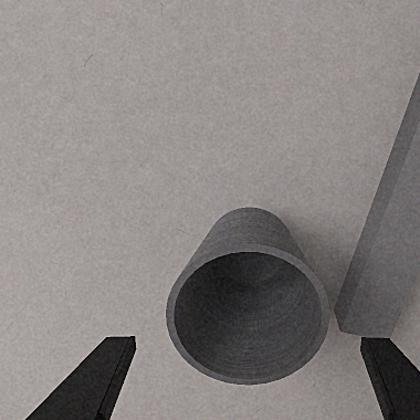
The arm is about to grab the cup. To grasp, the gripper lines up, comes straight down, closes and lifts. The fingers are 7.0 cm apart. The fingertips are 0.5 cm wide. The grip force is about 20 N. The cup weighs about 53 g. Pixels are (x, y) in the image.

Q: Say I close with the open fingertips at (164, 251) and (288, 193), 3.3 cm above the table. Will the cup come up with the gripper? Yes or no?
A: No
